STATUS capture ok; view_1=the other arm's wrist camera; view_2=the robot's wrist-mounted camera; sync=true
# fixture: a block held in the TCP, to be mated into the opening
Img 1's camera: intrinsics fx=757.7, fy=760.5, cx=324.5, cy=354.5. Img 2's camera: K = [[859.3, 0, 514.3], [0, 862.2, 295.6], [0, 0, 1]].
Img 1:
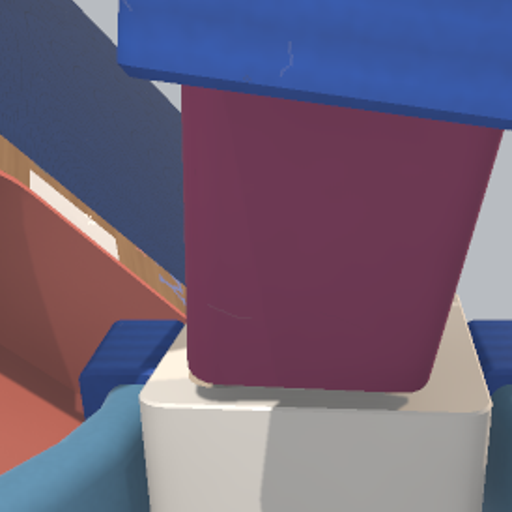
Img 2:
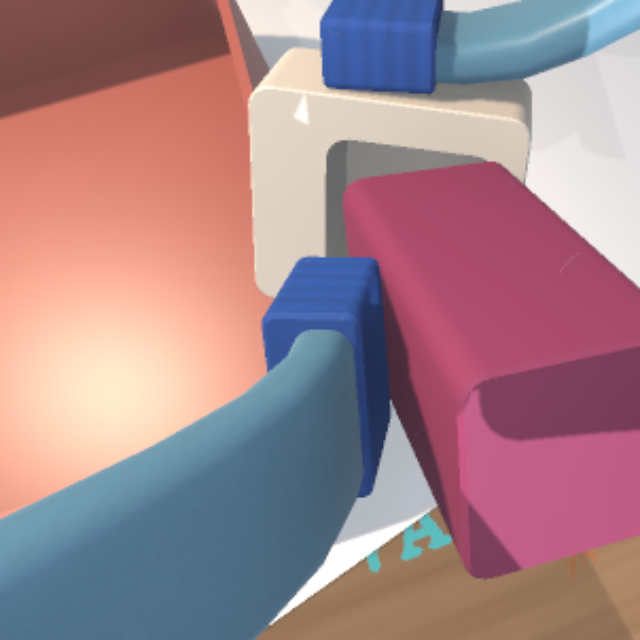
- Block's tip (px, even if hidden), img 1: (307, 309)
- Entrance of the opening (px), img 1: (312, 344)
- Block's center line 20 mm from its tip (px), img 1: (331, 123)
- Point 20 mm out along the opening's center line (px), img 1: (312, 150)
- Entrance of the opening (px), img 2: (408, 224)
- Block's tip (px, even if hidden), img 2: (430, 247)
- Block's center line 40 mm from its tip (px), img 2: (546, 410)
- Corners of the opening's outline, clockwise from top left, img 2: (326, 136), (499, 159), (481, 303), (324, 284)
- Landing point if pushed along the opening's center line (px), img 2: (434, 229)
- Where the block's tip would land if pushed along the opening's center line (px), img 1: (308, 357)

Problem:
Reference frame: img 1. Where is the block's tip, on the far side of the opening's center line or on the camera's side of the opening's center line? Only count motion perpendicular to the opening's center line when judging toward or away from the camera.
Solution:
Camera's side

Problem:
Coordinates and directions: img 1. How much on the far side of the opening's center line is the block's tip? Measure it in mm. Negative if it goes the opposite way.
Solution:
-3.7

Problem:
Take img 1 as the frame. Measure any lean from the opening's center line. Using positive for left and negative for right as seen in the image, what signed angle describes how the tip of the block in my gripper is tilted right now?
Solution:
5.8°

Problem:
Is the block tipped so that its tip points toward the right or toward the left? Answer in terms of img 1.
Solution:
Its tip points toward the left.

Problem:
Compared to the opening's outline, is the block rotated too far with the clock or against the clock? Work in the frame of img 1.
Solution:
against

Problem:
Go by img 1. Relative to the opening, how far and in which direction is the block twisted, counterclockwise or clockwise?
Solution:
It's twisted 7.1° counterclockwise.

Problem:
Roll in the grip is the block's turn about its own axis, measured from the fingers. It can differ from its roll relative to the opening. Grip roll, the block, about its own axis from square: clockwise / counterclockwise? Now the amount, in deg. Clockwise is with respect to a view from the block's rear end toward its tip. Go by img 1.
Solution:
Counterclockwise, 1.0°

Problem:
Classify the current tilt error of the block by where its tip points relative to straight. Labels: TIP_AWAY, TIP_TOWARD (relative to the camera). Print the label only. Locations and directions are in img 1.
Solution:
TIP_AWAY

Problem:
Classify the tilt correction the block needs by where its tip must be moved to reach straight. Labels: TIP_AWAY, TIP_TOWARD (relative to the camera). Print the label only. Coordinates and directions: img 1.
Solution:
TIP_TOWARD

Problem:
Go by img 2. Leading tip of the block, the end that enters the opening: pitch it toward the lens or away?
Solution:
Toward the lens
